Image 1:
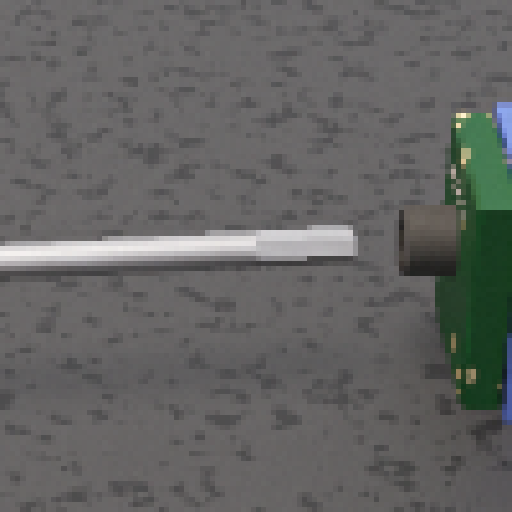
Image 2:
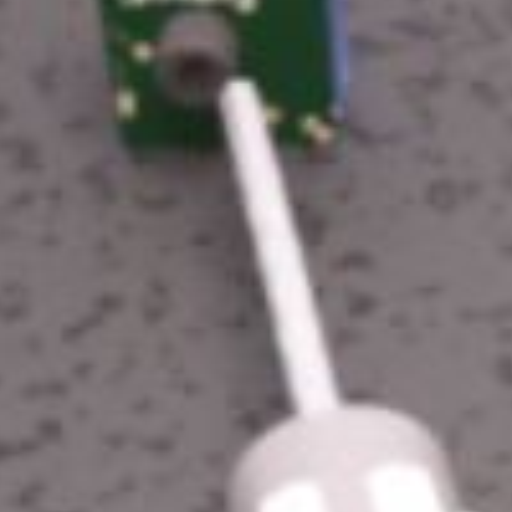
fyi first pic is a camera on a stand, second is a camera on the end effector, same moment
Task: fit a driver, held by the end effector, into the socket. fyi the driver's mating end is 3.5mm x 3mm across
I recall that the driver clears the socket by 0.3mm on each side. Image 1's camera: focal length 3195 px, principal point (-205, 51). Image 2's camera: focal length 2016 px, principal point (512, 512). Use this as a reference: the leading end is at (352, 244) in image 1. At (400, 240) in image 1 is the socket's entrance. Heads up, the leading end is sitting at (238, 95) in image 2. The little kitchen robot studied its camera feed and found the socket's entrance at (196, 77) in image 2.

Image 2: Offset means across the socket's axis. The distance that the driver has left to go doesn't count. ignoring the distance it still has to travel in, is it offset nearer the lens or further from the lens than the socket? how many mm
nearer the lens, 2.3 mm

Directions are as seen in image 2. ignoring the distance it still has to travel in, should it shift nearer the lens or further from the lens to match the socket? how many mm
further from the lens, 2.3 mm

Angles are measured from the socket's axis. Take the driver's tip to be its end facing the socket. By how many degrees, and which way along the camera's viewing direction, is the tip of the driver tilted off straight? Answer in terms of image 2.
2° away from the camera

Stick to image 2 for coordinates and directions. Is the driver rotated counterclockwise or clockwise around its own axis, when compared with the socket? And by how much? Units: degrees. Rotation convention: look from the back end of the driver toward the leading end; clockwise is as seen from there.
Can't tell exactly from this view: somewhere between 20° clockwise and 18° counterclockwise. A closer look or another angle would help.

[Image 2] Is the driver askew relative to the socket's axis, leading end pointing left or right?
left

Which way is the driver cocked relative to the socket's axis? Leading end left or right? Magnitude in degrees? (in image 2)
10° left
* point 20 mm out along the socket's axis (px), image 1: (199, 234)
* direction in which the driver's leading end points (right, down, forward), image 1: [0.99, -0.04, 0.11]
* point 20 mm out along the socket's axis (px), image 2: (183, 213)
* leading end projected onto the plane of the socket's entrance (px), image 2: (241, 61)
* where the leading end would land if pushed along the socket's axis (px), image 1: (406, 246)
